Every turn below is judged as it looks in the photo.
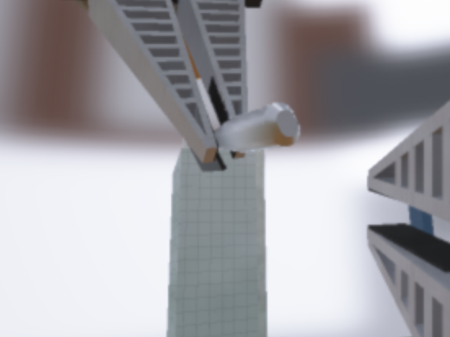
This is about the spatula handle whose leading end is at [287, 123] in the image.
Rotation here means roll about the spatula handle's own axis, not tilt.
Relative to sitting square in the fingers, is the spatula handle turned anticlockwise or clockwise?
Anticlockwise
